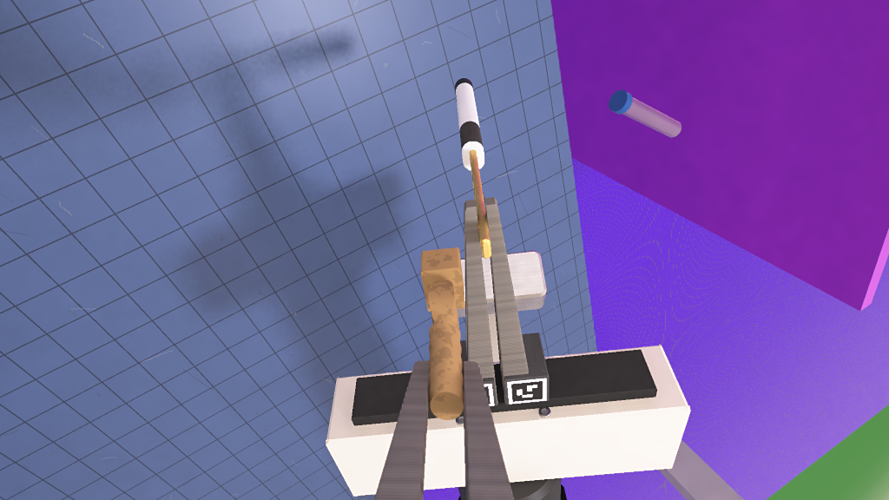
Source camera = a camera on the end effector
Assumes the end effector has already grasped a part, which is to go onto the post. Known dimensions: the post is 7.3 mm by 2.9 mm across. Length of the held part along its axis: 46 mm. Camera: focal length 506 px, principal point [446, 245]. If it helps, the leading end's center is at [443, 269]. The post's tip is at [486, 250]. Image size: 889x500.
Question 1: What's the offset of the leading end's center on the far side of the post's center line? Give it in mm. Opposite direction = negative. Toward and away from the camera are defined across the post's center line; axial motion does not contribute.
0
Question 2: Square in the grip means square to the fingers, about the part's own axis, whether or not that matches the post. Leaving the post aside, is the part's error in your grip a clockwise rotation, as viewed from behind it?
No
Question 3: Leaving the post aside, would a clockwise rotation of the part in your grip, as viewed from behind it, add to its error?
No
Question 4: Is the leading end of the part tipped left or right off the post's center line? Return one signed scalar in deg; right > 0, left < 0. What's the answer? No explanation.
0
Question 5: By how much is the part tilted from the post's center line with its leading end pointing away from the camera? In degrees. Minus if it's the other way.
0
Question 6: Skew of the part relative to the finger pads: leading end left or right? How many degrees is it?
2 deg left
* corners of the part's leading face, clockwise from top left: [420, 250], [459, 246], [464, 286], [428, 290]
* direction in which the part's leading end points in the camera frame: [-0.02, -0.61, 0.79]
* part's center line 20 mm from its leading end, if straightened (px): [444, 319]
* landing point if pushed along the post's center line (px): [442, 254]
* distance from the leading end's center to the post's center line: 13 mm
